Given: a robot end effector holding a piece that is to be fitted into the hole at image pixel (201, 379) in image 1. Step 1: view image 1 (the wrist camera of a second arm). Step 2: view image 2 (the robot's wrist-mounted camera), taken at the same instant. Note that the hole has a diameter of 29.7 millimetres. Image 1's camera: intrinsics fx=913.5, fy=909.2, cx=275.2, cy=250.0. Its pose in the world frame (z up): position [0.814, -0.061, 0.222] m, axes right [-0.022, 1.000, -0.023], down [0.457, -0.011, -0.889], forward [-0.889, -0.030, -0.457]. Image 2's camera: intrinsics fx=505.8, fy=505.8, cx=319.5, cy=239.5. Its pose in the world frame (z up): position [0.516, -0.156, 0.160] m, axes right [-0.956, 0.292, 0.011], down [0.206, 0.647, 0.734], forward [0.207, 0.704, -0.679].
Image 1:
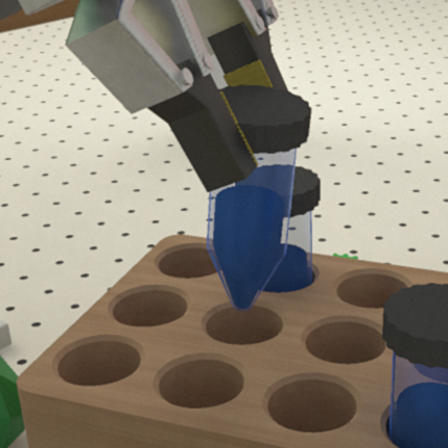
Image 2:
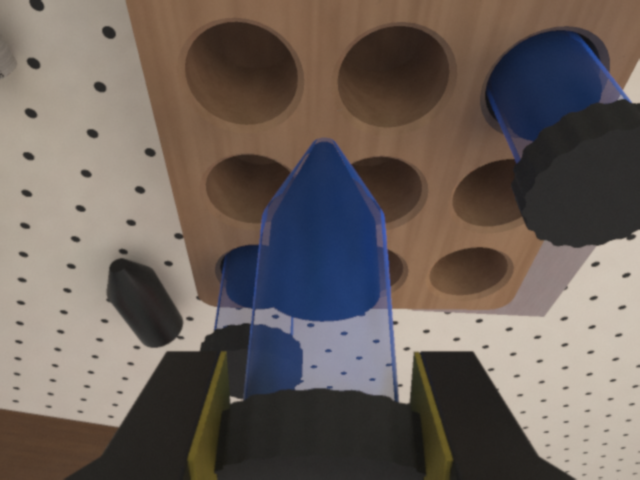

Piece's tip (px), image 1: [241, 306]
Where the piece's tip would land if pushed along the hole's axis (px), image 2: [323, 106]
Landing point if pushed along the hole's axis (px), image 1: [243, 349]
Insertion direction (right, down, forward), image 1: [0.02, 0.89, 0.46]
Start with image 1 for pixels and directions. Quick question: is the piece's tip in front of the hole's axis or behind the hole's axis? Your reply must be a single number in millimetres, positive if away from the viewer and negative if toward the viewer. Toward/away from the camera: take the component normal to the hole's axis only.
17
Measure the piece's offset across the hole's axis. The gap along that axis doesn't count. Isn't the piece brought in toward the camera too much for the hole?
No
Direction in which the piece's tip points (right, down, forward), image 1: [-0.08, 0.86, 0.51]
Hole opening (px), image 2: [241, 80]
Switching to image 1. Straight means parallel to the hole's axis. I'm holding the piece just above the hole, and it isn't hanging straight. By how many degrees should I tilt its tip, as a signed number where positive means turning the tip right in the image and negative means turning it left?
5.7°
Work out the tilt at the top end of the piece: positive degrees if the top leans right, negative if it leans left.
+5.7°
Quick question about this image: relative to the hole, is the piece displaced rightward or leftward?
It's displaced rightward.
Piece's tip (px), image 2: [324, 147]
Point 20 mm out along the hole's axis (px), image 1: [197, 330]
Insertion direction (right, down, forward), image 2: [-0.01, -0.73, 0.68]
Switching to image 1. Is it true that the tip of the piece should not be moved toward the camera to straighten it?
No
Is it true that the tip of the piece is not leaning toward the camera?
Yes
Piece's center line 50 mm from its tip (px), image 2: [321, 331]
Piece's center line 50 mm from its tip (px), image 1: [251, 179]
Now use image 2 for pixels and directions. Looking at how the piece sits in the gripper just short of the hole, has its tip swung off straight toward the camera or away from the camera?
Its tip has swung 7.0° toward the camera.
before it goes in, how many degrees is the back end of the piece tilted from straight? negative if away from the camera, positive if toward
-7.0°
